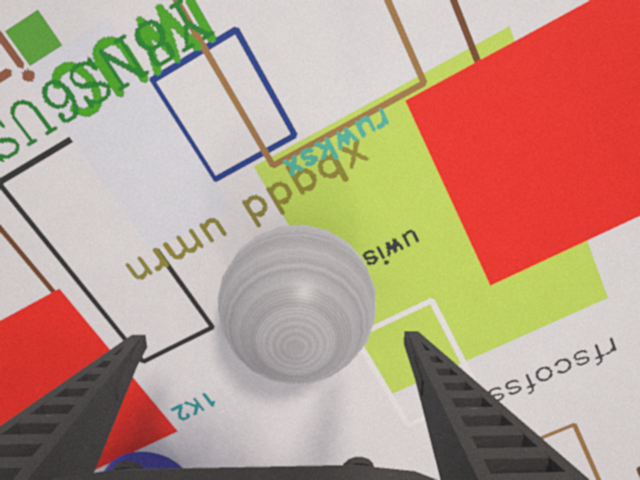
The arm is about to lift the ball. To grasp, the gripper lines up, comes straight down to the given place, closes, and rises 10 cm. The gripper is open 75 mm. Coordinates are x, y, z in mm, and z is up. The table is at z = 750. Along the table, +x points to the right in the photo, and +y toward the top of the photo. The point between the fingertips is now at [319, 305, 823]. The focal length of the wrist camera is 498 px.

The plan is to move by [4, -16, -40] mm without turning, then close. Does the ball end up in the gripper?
Yes.

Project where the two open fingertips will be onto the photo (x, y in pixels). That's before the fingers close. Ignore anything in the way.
[194, 319] and [393, 316]

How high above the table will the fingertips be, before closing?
33 mm

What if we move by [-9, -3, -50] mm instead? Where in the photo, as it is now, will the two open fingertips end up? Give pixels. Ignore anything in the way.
[164, 276] and [358, 274]
